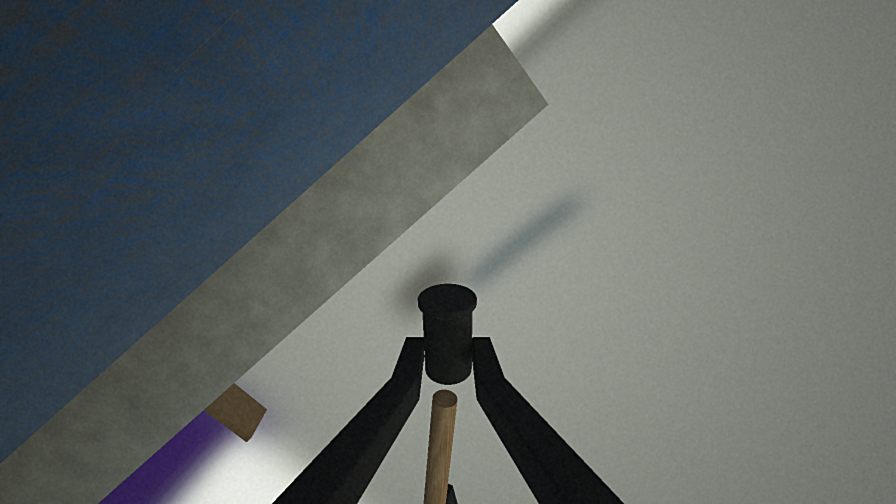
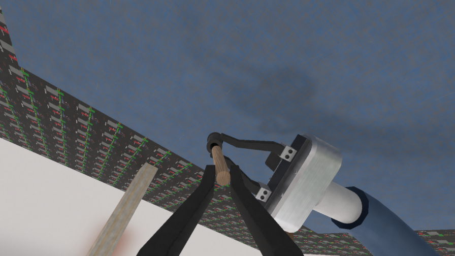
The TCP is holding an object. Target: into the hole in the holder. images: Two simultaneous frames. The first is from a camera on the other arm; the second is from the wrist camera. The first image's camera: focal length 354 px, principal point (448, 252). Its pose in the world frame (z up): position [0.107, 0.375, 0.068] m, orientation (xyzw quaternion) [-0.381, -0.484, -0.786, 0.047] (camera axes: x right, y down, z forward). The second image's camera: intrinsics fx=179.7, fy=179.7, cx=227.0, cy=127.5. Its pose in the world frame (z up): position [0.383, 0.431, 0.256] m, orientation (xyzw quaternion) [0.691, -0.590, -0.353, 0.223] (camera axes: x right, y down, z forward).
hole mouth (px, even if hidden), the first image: (448, 368)
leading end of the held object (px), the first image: (445, 398)
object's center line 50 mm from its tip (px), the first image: (436, 485)
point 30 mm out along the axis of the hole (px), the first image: (449, 423)
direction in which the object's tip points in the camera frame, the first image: [0.08, -0.94, -0.33]
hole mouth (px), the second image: (214, 147)
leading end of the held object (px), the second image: (216, 150)
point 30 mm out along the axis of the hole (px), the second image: (213, 155)
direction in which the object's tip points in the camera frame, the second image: [-0.12, -0.13, 0.98]
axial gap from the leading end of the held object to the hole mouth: 13 mm
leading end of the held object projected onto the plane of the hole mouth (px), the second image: (216, 146)
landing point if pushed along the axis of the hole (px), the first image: (444, 372)
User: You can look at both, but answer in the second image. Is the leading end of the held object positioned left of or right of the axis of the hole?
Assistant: right
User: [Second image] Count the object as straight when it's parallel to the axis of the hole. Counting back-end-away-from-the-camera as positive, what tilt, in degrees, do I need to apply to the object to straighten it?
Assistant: 4 degrees
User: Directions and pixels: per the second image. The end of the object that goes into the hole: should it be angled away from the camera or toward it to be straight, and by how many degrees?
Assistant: Toward the camera, 4°
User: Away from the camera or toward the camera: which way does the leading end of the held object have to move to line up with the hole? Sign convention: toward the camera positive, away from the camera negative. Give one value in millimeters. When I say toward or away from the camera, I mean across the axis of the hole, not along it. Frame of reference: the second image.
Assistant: -1
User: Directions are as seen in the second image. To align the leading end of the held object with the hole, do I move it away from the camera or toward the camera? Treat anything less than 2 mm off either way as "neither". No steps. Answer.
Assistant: neither
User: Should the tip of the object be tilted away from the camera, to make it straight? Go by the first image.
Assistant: No
